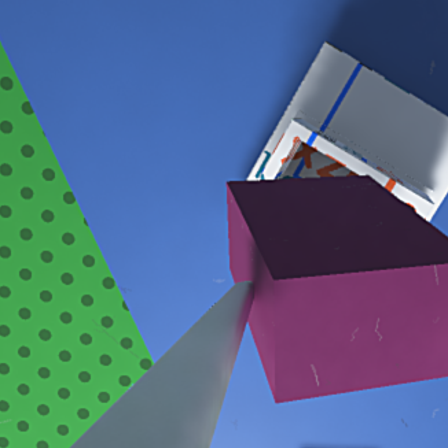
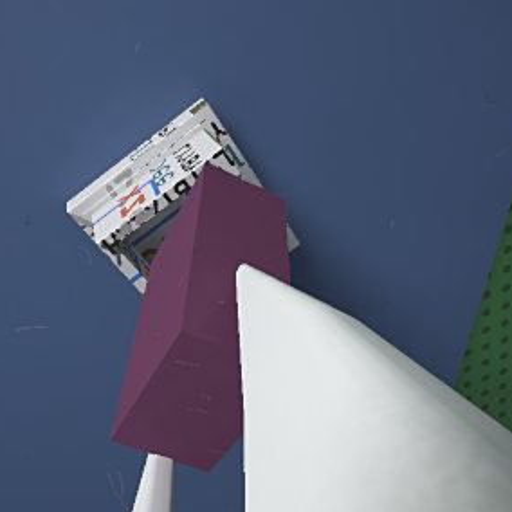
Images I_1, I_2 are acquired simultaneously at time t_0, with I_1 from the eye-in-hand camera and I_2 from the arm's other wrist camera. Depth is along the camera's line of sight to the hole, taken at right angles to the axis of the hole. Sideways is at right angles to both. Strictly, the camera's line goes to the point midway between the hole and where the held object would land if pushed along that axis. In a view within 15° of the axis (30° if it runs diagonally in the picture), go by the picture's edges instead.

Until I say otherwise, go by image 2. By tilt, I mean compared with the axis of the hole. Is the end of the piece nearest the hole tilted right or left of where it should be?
right
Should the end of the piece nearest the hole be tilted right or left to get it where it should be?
left
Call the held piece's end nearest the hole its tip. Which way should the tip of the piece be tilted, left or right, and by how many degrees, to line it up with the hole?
Left, 20 degrees
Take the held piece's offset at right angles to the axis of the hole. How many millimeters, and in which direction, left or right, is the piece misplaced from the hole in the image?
6.9 mm, right
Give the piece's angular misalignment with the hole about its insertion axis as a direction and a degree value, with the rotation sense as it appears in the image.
anticlockwise 30 deg
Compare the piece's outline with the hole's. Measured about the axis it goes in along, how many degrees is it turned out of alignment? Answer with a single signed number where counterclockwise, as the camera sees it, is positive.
+30 degrees
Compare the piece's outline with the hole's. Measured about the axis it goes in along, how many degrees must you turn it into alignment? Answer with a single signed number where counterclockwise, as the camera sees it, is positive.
-30 degrees
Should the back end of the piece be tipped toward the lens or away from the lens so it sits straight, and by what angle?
Toward the lens, 4°
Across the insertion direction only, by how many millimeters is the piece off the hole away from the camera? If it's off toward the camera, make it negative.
-5.4 mm
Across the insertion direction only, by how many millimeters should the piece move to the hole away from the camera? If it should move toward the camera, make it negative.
+5.4 mm
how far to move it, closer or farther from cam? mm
farther, 5.4 mm
